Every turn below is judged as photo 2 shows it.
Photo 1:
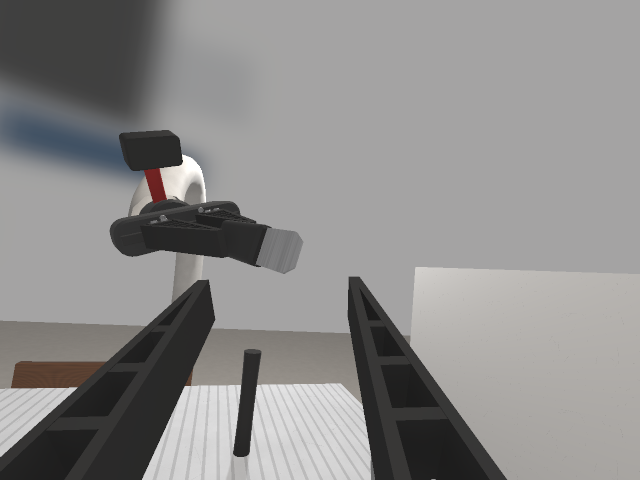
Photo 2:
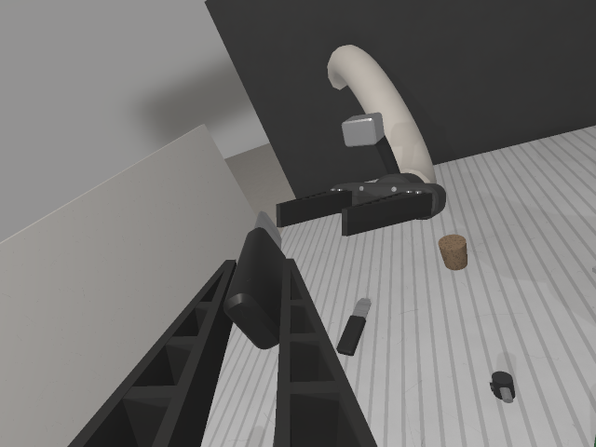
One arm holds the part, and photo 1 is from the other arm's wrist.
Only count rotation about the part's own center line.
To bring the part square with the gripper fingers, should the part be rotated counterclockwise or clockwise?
clockwise

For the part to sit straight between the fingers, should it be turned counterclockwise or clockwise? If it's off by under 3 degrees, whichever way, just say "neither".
clockwise

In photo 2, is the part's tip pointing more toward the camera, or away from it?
away
